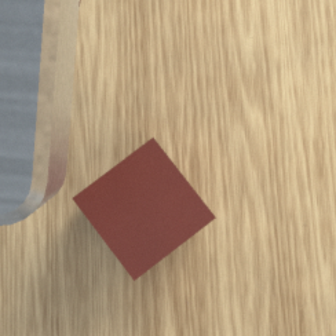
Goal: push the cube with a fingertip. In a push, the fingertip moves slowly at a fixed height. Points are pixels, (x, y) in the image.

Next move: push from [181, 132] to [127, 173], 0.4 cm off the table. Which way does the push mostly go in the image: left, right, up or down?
left

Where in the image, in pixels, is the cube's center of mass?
[142, 211]

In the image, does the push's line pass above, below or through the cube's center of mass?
Above it

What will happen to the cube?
It slides, and turns counterclockwise by about 25° (seen from above).
